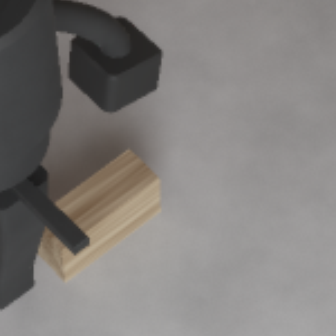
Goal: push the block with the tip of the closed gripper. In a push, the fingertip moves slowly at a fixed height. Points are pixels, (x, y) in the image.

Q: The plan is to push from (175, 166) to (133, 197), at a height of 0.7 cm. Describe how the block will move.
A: It slides along with almost no turn.
